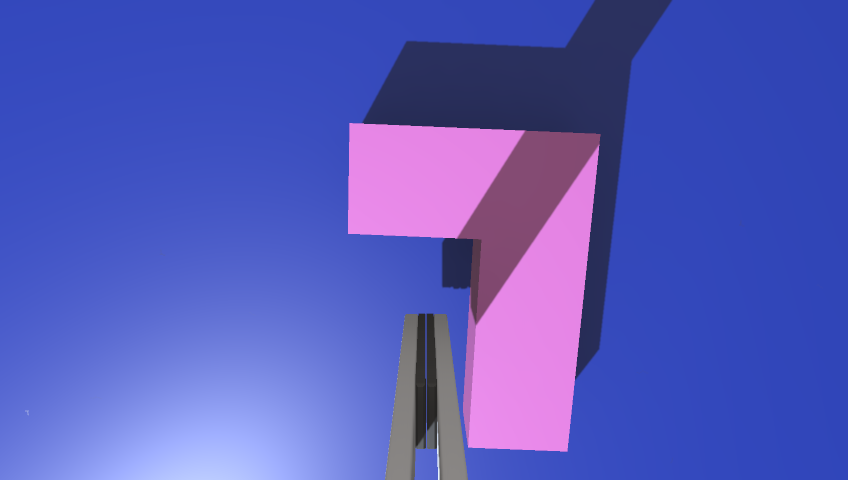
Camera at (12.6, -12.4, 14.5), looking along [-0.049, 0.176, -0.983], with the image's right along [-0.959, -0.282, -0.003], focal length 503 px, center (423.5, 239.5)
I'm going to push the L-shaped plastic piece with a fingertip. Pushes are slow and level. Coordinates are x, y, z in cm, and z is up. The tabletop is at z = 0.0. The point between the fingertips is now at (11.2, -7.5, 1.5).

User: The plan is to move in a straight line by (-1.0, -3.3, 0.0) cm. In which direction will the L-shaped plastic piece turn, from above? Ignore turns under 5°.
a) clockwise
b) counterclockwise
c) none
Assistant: c
